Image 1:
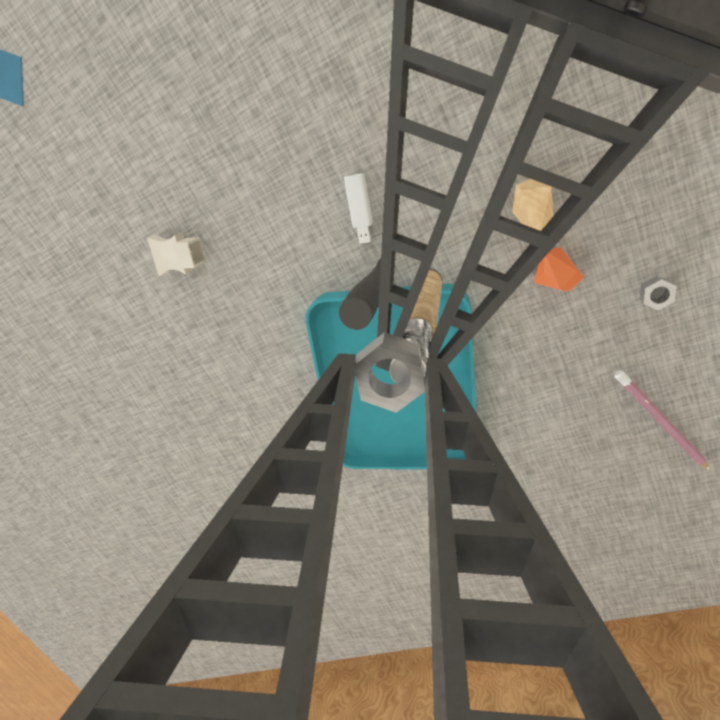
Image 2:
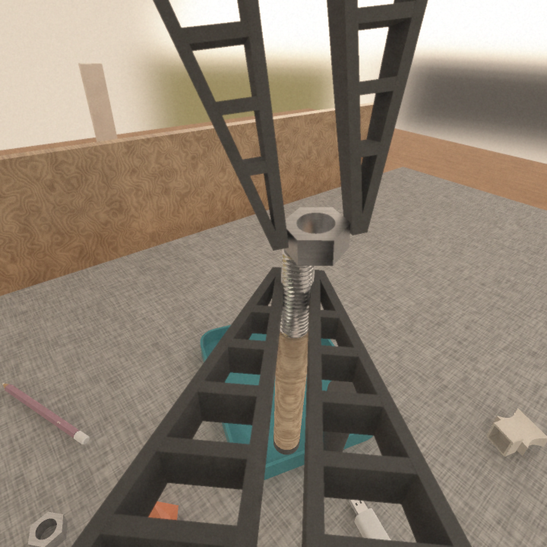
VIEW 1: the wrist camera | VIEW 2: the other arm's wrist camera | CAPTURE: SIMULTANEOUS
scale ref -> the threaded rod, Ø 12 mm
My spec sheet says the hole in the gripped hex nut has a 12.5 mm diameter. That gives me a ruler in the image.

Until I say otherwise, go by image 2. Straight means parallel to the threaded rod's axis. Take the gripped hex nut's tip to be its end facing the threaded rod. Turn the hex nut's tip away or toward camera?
toward
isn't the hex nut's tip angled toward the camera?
no
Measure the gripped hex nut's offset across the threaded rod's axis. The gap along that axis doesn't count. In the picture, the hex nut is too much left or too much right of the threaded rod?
Too much right
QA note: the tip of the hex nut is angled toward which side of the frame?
Right
